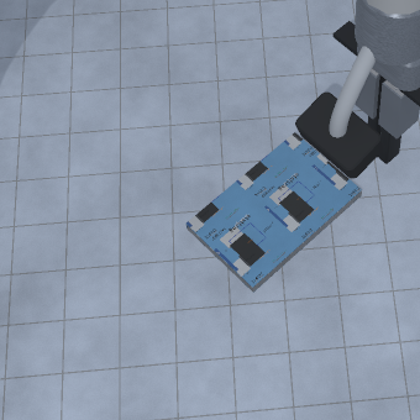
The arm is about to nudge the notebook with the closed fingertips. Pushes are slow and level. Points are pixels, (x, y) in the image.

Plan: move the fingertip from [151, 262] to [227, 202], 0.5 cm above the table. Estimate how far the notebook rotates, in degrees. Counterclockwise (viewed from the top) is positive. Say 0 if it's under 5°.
-13
